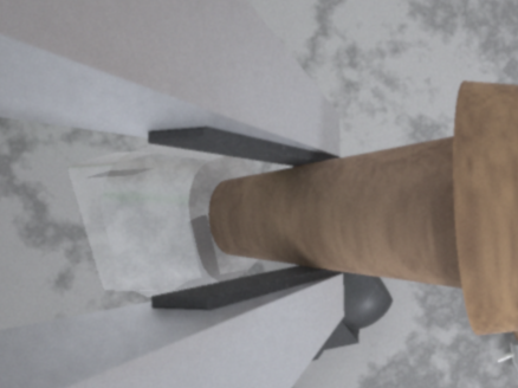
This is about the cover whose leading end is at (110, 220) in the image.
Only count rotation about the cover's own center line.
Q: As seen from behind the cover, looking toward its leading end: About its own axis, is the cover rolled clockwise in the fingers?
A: no

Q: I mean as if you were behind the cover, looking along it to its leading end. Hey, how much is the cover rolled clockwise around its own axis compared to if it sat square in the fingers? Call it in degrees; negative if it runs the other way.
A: -17

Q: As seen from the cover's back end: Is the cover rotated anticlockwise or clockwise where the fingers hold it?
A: anticlockwise
